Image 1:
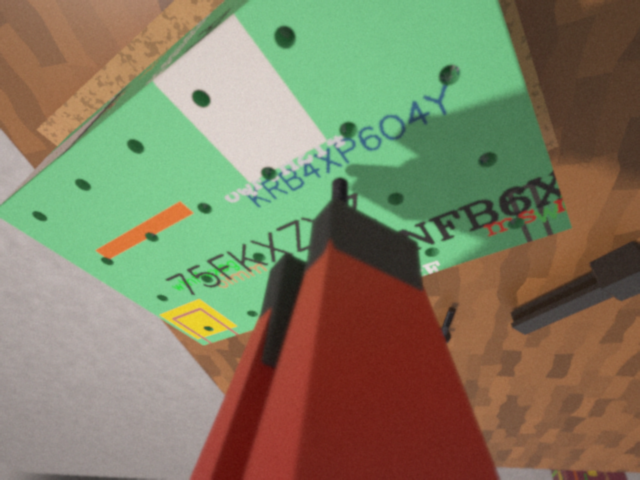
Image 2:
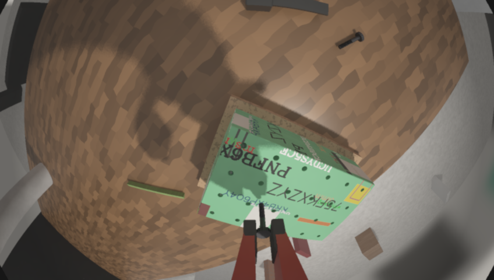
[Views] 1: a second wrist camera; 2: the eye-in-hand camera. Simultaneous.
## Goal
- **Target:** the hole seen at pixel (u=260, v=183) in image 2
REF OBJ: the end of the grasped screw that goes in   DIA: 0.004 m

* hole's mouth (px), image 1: (395, 199)
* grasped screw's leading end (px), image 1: (340, 183)
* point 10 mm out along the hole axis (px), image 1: (397, 226)
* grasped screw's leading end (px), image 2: (261, 204)
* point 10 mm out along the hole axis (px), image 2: (261, 192)
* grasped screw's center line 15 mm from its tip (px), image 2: (262, 219)
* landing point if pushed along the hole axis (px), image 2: (260, 199)
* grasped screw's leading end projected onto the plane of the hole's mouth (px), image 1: (341, 170)

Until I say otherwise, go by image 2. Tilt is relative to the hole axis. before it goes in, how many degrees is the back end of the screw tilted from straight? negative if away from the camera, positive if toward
+3°

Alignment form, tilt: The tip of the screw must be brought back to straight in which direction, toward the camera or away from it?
The tip must be brought back 3° toward the camera.

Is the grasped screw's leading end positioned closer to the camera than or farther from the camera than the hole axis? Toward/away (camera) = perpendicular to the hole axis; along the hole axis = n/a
farther

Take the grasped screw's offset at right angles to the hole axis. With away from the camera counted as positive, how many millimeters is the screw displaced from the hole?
16.2 mm

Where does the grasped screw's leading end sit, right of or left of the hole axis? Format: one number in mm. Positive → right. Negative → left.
-1.2
